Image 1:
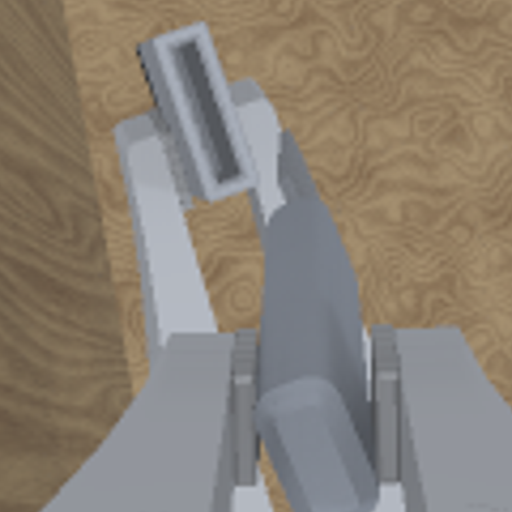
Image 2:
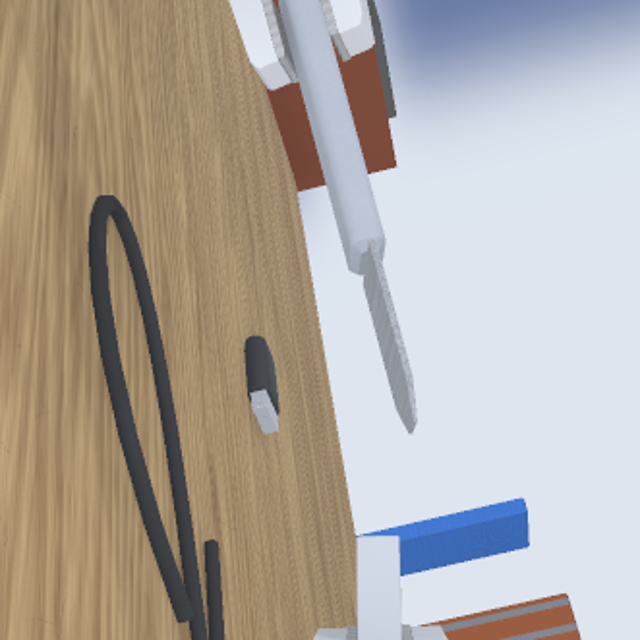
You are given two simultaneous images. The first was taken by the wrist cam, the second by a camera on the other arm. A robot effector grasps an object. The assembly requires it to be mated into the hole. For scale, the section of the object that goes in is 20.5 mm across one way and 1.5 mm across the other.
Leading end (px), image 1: (311, 182)
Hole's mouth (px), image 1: (207, 111)
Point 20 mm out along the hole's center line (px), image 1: (224, 111)
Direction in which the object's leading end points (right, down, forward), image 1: [0.00, -0.22, 0.98]
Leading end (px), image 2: (413, 427)
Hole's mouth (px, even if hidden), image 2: (378, 552)
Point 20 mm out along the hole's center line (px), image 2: (376, 470)
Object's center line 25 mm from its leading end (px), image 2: (385, 323)
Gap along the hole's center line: 24.5 mm
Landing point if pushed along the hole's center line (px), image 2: (416, 534)
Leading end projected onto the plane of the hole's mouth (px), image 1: (283, 177)

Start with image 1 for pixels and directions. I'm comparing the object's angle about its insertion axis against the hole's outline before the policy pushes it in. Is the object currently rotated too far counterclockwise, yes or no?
Yes.

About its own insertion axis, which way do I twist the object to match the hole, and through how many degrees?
Clockwise, through 4 degrees.

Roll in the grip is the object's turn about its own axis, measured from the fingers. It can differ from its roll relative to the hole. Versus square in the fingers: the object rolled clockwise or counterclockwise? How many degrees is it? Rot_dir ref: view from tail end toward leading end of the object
Counterclockwise, 21 degrees

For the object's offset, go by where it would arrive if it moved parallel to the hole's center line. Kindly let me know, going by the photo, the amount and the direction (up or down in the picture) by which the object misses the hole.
Down, 10.6 mm

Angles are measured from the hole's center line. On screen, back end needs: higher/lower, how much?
Higher, 11°

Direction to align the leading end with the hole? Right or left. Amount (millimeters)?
Left, 12.5 mm
